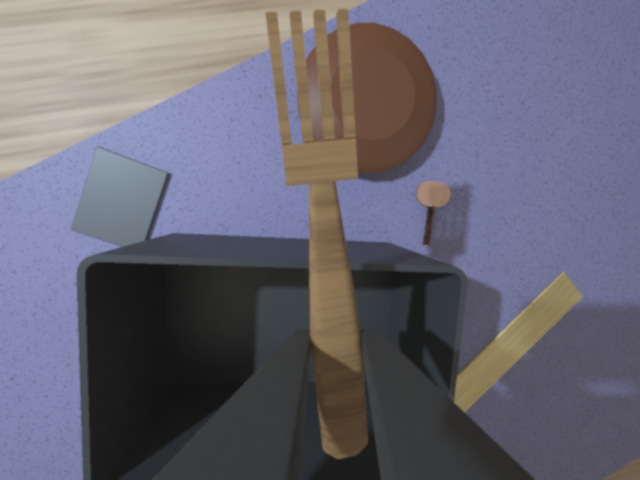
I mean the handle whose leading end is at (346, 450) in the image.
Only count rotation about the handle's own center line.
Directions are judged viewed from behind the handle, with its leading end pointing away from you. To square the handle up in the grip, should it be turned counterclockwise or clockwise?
clockwise

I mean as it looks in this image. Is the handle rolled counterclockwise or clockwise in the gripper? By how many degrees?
counterclockwise, 10.7 deg
